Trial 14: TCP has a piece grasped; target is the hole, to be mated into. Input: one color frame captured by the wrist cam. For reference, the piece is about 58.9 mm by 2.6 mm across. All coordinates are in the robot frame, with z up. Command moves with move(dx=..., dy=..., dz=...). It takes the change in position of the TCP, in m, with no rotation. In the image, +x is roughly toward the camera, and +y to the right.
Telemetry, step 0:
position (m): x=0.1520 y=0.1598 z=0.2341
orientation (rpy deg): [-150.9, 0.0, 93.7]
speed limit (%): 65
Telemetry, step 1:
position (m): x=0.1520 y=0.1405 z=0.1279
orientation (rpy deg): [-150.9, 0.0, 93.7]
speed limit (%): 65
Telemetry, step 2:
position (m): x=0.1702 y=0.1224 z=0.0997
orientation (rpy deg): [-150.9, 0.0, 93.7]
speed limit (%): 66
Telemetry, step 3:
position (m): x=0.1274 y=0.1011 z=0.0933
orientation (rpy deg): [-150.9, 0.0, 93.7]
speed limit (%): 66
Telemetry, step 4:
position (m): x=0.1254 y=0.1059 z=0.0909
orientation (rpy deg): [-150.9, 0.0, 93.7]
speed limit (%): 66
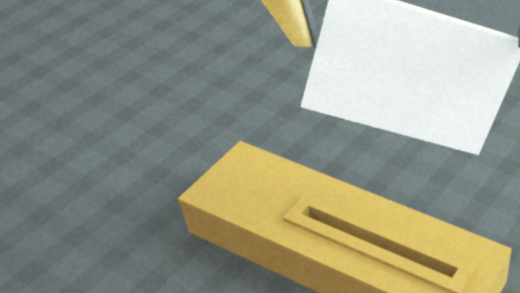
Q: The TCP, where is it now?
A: x=0.1254 y=0.1059 z=0.0909
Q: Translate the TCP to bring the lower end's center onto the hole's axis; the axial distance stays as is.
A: move(dx=0.0118, dy=-0.0052, dz=0.0000)
